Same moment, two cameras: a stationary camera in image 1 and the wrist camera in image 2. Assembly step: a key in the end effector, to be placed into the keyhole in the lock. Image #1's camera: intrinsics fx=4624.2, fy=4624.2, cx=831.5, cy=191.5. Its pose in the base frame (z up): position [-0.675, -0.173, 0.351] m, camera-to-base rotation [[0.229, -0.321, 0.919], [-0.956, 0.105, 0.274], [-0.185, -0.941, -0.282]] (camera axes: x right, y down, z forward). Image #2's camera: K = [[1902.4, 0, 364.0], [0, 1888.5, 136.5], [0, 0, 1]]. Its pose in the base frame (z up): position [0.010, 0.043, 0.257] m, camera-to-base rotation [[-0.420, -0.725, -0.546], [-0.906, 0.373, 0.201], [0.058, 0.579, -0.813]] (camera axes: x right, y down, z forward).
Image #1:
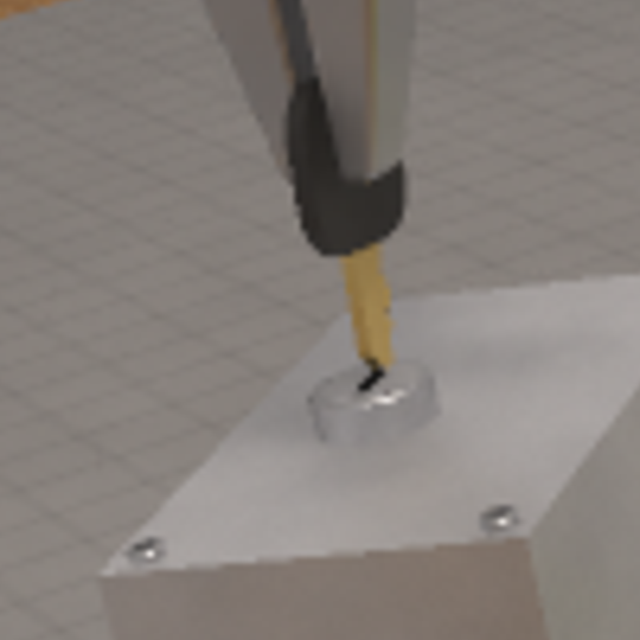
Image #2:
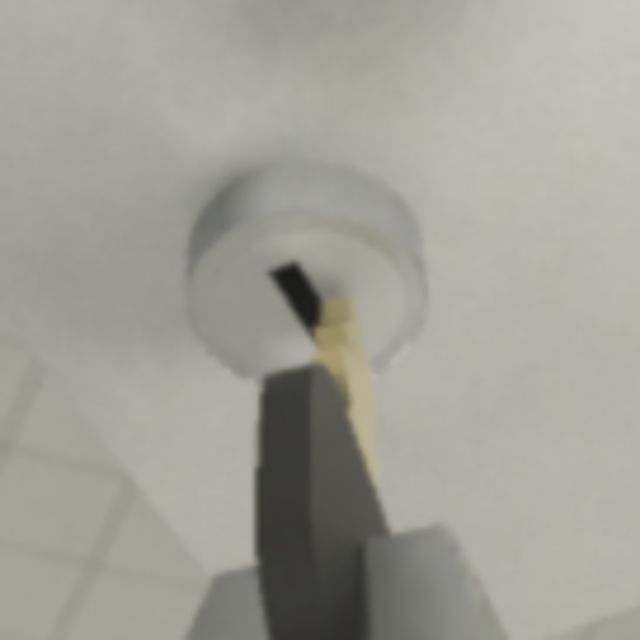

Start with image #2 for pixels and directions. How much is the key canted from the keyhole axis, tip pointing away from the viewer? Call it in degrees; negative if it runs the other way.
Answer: 6

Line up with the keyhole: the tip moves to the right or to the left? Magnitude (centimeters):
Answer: 0.25 cm left

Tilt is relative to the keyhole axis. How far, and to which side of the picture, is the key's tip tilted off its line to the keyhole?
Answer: 2° to the right

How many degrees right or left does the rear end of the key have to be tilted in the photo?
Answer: 2° right.

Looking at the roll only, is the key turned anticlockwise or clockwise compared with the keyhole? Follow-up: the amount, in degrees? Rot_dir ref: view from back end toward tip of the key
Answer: 10° clockwise

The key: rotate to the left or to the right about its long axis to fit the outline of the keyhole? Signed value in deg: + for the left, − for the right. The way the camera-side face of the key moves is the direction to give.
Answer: 10
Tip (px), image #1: [383, 367]
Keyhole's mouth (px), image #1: [369, 382]
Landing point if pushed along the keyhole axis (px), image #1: [386, 381]
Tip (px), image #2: [341, 312]
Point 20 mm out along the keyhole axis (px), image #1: [340, 254]
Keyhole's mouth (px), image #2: [308, 306]
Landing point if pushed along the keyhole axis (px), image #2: [339, 294]
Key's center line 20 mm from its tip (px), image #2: [343, 486]
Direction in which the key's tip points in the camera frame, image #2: [-0.02, -0.49, 0.87]

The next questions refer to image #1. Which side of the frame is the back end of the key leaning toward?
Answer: Right
